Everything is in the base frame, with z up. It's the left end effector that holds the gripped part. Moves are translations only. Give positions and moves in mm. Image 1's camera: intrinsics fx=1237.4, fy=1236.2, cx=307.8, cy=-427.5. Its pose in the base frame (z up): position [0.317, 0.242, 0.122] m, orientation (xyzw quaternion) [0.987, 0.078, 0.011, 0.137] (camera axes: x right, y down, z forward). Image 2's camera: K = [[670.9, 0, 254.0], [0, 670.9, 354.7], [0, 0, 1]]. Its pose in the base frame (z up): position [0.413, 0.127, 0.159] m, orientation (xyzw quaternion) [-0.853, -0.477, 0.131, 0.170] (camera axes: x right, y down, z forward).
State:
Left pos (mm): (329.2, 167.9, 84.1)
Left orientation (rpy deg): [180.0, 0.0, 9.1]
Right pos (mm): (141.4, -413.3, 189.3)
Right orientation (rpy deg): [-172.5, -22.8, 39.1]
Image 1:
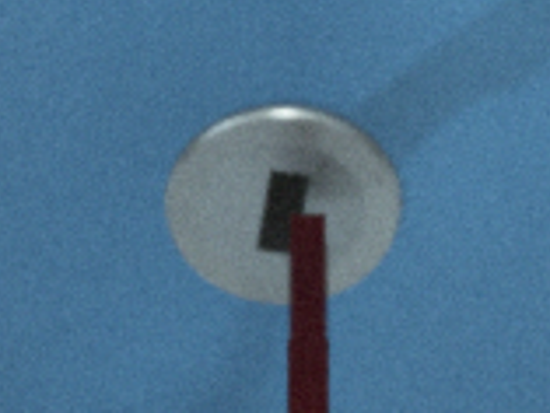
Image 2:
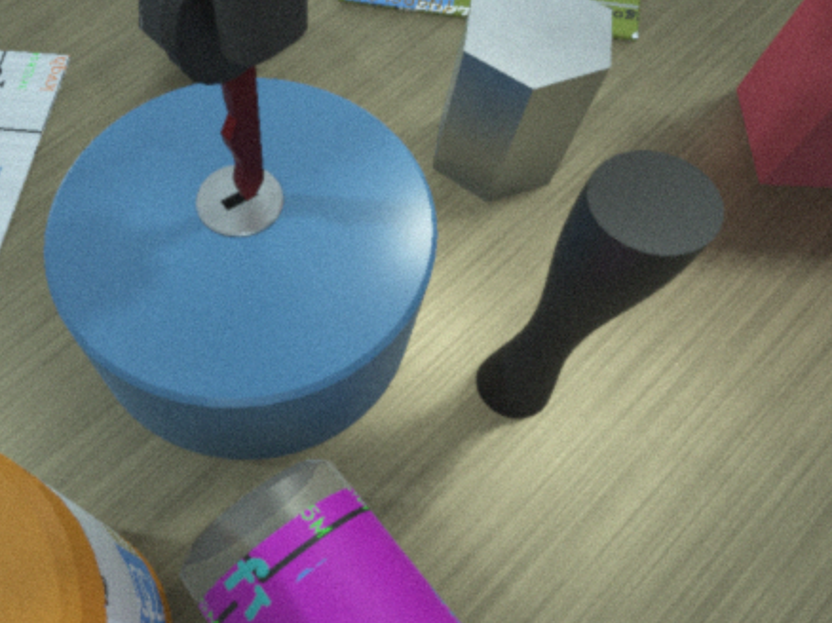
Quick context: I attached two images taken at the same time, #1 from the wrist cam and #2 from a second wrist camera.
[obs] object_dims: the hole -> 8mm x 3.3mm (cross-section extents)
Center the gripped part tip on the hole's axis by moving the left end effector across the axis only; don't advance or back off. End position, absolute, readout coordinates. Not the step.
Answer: (327.3, 166.7, 84.1)

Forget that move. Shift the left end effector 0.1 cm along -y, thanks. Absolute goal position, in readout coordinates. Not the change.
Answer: (329.2, 166.9, 84.1)

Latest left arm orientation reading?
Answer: [180.0, 0.0, 9.1]
